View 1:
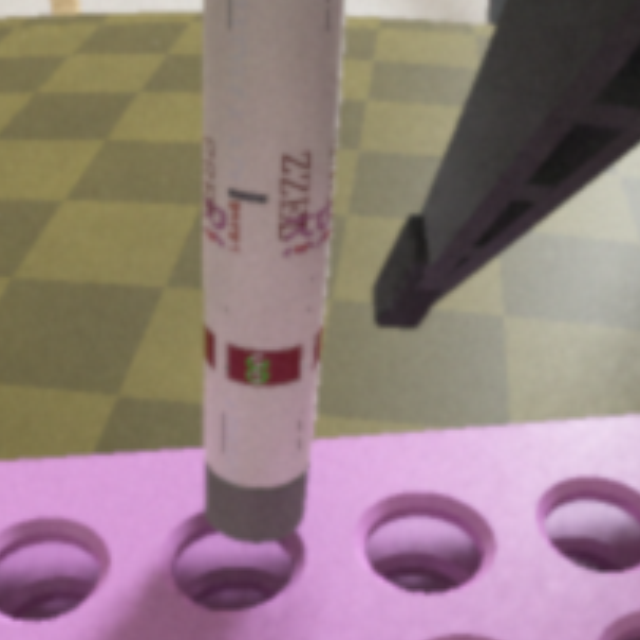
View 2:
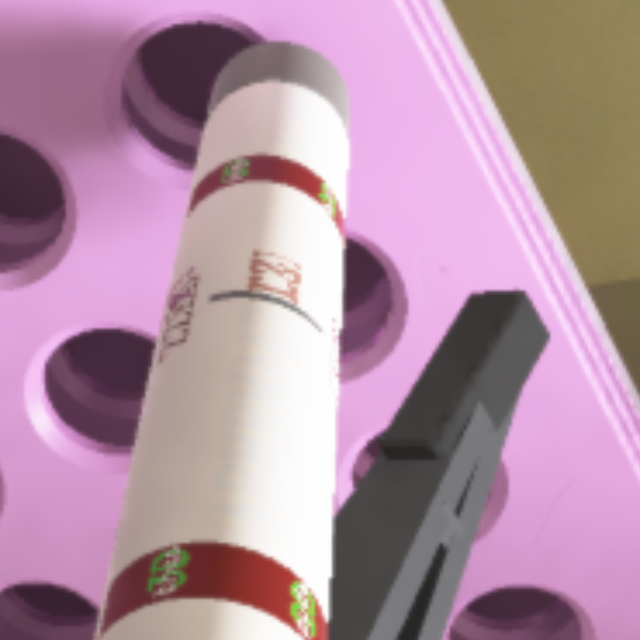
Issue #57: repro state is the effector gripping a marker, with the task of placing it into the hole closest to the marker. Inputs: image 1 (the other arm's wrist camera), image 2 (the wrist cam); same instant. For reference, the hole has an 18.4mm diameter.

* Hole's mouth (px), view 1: (232, 556)
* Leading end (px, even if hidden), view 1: (254, 511)
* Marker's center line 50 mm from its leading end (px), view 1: (267, 214)
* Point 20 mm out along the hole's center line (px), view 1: (225, 451)
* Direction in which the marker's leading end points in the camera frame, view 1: [0.01, 0.78, 0.63]
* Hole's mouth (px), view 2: (198, 103)
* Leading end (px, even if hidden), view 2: (280, 101)
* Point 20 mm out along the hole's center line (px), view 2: (178, 170)
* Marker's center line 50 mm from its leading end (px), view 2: (249, 337)
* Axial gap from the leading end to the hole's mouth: 0.6 mm
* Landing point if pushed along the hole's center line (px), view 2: (281, 99)
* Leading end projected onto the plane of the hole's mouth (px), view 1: (254, 514)

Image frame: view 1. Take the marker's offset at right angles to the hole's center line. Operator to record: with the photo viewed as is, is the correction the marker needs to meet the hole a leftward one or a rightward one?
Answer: Leftward

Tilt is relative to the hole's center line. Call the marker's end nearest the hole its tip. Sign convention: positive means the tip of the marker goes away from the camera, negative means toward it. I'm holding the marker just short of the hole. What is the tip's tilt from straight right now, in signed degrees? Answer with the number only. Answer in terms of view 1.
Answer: 1.6

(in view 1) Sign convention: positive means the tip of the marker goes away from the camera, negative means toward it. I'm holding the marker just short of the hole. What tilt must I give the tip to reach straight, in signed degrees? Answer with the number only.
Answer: -1.6

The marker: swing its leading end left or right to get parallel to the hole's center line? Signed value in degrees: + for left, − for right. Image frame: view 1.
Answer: -3.6

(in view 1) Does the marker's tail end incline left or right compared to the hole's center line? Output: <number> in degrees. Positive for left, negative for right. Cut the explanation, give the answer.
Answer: -3.6

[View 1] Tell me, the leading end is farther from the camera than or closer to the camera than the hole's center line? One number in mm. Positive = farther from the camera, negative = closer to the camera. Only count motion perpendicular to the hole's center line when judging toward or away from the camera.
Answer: 8.7
